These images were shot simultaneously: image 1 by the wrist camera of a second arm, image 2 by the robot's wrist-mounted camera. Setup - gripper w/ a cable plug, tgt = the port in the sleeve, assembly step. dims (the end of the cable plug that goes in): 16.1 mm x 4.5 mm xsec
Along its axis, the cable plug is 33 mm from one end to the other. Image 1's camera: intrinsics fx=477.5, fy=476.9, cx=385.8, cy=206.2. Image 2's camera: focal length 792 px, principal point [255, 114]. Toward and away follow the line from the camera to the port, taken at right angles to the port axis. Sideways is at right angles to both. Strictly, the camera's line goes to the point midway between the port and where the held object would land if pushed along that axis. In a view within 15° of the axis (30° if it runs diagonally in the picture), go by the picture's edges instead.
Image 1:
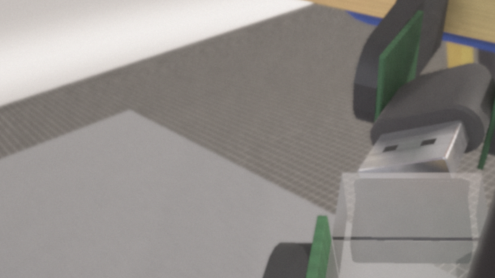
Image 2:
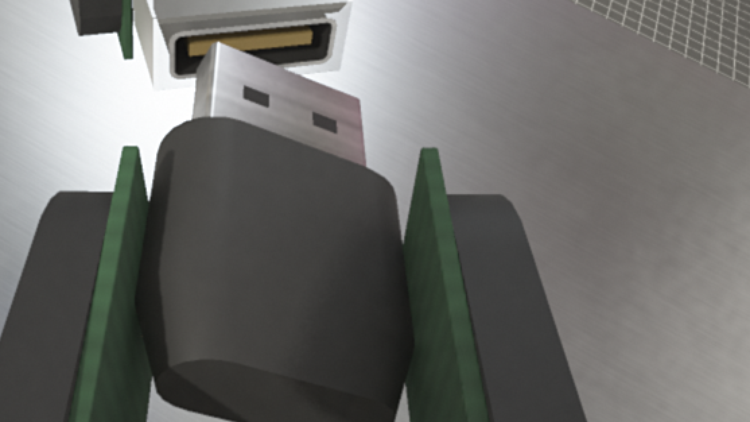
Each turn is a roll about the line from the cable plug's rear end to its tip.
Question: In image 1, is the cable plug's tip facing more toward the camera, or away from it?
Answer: Toward

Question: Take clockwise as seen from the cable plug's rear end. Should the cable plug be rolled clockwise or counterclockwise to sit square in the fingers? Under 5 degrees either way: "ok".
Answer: Counterclockwise

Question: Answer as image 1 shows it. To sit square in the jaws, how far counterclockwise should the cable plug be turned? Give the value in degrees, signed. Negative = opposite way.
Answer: -28

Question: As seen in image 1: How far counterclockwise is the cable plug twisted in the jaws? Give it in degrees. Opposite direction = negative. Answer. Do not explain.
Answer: 28
